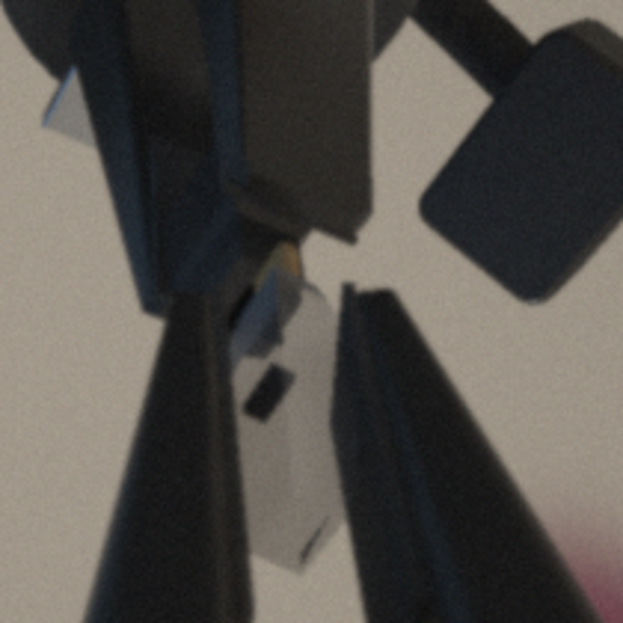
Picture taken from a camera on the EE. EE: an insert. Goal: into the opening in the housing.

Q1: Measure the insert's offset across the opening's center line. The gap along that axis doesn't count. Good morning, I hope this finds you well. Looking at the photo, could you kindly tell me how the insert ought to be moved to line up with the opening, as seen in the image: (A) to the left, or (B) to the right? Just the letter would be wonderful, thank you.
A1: A
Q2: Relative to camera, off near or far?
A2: Near
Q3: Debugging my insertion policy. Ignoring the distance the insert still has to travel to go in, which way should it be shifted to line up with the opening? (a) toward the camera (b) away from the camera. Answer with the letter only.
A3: b
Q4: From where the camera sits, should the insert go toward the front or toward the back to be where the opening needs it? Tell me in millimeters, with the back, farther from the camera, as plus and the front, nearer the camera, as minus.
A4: +5 mm
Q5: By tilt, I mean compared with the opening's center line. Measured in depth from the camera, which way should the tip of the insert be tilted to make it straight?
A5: Toward the camera
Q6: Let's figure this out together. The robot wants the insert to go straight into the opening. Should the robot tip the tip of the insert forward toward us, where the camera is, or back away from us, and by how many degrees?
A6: Forward toward us, 8 degrees.
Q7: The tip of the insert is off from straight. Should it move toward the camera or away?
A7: toward
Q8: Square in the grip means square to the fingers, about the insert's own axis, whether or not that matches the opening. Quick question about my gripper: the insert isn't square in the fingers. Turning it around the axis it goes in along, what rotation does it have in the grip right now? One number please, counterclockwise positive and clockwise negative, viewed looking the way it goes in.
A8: -29°
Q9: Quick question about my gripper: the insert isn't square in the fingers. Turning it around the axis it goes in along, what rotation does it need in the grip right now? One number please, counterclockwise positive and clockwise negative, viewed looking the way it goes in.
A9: 29°
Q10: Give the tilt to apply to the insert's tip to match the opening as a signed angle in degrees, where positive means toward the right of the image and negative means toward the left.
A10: -2°
